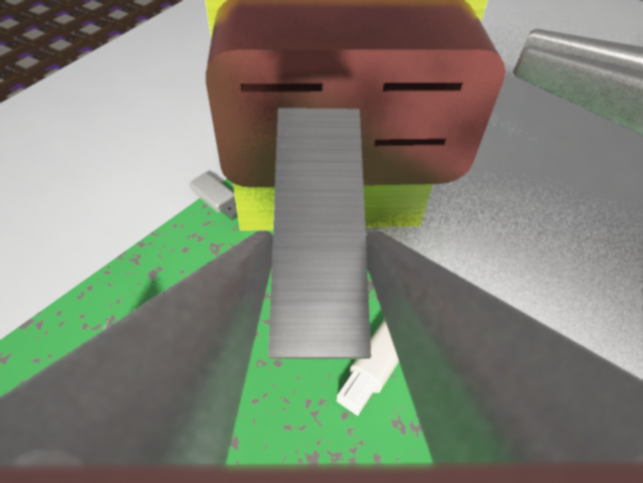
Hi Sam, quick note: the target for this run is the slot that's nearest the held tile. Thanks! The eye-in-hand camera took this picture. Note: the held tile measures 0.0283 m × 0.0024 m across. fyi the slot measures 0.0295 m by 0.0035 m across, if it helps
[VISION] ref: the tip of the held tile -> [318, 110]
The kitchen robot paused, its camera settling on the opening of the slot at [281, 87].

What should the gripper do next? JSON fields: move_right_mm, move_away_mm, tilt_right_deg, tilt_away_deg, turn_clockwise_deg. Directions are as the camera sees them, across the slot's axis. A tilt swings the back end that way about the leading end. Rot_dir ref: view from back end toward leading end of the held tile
{"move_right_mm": -12.6, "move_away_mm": -2.7, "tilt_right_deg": 3, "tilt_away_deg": -15, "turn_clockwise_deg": 1}
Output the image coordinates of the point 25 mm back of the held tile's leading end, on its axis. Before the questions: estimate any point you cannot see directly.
[319, 170]
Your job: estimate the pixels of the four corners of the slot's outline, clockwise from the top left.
[240, 83], [322, 83], [322, 91], [241, 92]
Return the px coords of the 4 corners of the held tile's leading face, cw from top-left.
[278, 107], [359, 108], [358, 113], [278, 112]
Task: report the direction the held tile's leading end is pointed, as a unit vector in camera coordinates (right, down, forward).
[-0.01, -0.91, 0.42]
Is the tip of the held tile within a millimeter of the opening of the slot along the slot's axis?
No
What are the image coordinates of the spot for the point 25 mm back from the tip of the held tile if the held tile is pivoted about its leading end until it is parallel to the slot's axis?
[323, 157]
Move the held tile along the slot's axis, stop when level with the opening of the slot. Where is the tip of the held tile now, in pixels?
[317, 92]
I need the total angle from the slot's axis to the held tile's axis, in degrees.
15°
